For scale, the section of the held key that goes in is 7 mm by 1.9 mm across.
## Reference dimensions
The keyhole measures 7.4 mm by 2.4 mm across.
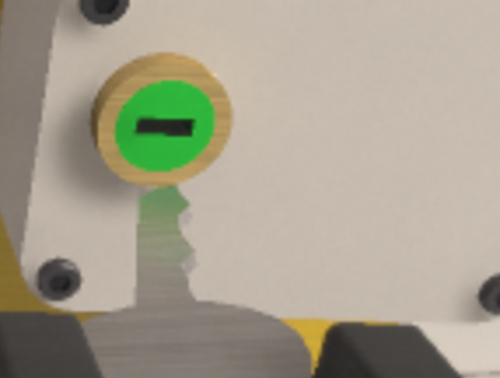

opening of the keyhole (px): [164, 126]
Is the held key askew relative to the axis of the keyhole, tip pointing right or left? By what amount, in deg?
15° right
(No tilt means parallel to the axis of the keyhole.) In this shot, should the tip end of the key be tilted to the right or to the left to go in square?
It should be tilted to the left.
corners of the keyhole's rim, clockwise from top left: [137, 117], [195, 119], [191, 136], [134, 134]
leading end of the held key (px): [168, 193]
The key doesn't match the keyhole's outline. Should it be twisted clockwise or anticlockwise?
clockwise
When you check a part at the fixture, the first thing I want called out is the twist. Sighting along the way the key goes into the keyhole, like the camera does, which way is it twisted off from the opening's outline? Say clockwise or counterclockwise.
counterclockwise
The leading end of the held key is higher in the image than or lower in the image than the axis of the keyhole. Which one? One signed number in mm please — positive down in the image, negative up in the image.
4.7
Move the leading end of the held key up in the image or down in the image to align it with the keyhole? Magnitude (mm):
4.7 mm up
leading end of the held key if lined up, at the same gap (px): [187, 159]
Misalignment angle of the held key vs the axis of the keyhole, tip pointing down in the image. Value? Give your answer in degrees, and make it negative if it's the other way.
1
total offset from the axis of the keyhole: 5.0 mm
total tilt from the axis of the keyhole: 15°
